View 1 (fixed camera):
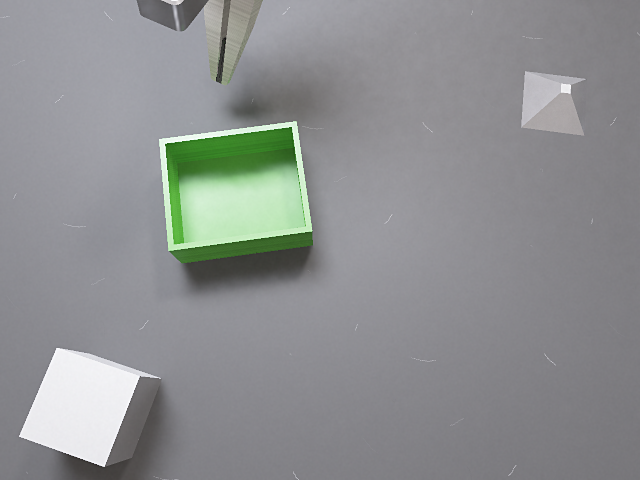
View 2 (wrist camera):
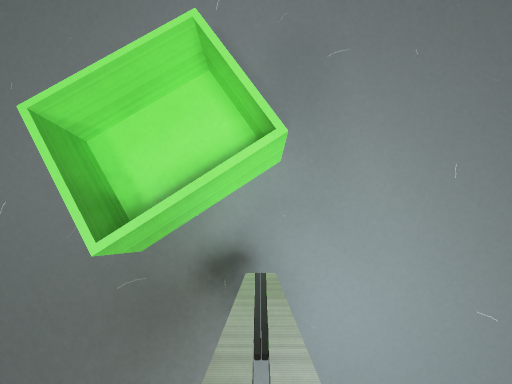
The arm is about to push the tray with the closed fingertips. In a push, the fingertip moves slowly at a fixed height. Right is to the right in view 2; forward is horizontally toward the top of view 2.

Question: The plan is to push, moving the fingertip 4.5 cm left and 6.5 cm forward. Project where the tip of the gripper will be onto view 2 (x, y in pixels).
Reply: [174, 146]

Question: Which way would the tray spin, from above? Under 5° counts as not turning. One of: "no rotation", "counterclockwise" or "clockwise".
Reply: no rotation

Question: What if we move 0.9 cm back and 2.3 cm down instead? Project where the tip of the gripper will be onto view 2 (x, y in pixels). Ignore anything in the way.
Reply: [260, 286]

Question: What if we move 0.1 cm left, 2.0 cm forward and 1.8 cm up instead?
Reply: [258, 230]

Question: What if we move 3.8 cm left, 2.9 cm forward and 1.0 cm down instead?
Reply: [189, 216]
